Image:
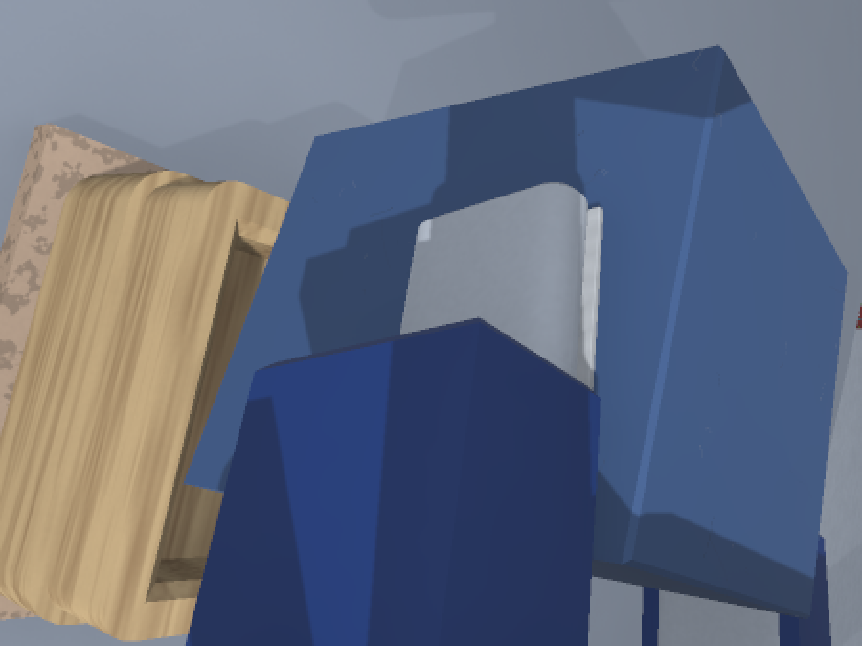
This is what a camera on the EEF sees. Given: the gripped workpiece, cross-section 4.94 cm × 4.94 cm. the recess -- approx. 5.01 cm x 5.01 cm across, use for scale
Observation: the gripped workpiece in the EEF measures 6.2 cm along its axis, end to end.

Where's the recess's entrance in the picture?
(345, 423)
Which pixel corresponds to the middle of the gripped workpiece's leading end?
(388, 362)
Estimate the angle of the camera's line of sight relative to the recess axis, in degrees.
41
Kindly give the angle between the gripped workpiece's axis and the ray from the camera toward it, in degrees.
42
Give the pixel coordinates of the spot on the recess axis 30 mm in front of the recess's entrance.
(481, 450)
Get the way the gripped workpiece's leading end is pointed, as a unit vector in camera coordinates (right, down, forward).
[-0.84, 0.00, 0.54]
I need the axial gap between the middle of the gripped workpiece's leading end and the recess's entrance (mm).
13
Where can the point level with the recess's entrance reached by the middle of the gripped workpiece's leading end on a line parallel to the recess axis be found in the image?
(332, 355)
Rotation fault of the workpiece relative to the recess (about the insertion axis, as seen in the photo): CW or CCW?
CW
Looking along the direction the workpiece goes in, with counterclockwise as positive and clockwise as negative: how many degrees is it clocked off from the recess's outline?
-11°
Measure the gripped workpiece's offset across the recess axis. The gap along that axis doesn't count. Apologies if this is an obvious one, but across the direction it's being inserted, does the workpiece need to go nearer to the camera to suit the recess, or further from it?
further
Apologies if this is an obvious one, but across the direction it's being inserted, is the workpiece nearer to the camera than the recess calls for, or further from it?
nearer
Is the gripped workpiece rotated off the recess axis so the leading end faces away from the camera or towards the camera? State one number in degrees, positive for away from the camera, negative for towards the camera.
2
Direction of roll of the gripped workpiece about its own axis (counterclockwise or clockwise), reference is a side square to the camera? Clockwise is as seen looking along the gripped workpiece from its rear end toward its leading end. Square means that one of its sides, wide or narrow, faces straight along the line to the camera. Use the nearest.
Clockwise
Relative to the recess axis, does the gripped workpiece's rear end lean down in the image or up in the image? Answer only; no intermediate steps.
Up
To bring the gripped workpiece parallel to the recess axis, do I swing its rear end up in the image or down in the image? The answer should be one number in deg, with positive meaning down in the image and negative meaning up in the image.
4
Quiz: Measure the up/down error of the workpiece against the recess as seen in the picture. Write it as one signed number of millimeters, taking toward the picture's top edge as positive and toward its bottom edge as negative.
+11 mm
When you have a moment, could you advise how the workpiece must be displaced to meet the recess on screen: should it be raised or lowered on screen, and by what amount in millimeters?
Lowered, 11 mm
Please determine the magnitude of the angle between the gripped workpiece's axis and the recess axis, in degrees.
5
